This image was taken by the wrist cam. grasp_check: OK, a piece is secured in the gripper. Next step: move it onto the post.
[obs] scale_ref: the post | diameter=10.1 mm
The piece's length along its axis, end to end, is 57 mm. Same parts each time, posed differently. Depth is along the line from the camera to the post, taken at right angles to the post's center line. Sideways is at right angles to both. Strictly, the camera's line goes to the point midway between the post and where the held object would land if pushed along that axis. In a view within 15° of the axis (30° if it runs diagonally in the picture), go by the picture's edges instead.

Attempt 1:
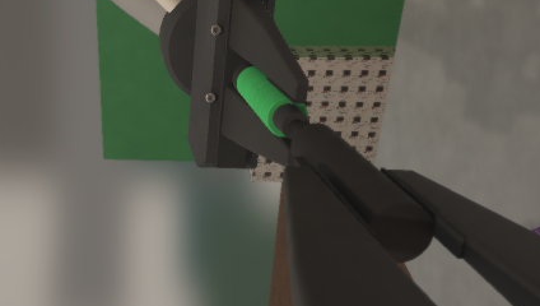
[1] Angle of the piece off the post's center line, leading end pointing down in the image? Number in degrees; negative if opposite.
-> 0

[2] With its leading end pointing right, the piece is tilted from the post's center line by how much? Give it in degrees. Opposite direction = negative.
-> 0

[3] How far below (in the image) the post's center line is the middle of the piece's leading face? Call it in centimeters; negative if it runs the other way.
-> 0.0

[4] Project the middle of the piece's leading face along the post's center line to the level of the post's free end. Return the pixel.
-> [302, 133]

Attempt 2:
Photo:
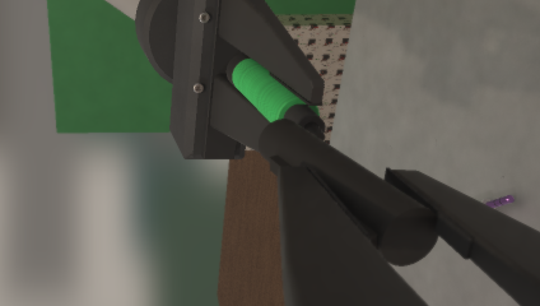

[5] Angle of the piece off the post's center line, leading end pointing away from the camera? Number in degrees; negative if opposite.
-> -6

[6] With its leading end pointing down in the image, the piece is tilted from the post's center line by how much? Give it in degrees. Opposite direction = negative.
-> +6

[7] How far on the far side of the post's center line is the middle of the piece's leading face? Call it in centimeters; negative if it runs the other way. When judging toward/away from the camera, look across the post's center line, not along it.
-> -0.9

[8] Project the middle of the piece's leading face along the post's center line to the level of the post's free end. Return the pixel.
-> [278, 139]
